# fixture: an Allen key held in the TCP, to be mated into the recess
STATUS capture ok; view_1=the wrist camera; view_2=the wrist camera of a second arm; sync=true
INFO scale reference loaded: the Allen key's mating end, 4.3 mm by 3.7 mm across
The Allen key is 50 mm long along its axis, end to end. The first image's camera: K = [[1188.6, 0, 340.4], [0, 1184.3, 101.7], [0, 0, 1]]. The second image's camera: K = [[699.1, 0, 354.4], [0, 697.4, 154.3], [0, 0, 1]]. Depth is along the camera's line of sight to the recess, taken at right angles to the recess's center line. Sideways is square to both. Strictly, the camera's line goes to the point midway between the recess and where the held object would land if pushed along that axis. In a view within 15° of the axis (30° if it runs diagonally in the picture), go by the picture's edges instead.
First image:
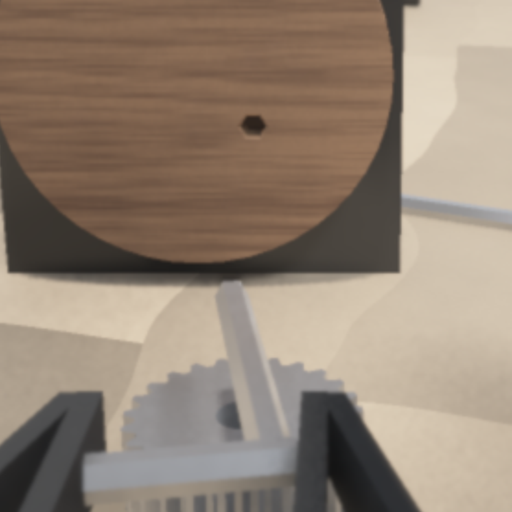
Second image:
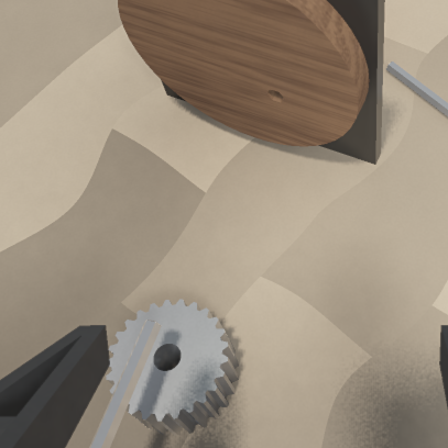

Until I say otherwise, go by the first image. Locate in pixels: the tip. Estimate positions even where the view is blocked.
(231, 294)

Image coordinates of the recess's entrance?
(252, 126)

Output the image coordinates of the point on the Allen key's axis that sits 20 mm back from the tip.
(245, 351)

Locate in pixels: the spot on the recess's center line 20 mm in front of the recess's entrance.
(244, 161)

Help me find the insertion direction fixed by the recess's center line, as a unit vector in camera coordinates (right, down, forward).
[0.00, -0.28, 0.96]

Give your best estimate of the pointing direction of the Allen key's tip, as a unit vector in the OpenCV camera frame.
[-0.17, -0.16, 0.97]

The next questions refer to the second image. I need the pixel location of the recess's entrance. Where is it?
(275, 96)

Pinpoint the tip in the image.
(153, 323)

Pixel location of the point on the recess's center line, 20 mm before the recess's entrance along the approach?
(244, 149)

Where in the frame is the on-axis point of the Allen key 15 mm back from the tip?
(127, 383)

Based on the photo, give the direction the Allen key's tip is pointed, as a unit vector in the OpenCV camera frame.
[0.21, -0.76, 0.62]

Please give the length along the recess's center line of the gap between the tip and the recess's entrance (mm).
72.6 mm

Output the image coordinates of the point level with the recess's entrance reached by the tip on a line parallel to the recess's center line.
(282, 98)

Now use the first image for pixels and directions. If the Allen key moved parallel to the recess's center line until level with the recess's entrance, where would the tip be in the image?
(265, 127)

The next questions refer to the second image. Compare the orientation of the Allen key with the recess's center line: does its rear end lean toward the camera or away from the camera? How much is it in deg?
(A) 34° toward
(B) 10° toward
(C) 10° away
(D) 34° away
B

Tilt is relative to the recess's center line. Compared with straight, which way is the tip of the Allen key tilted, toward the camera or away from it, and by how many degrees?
Away from the camera, 10°

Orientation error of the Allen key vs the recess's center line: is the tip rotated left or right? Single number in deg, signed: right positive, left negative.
-6

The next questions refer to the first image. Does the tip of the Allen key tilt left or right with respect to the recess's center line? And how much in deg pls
Left, 8°

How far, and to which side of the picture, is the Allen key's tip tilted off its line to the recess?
8° to the left
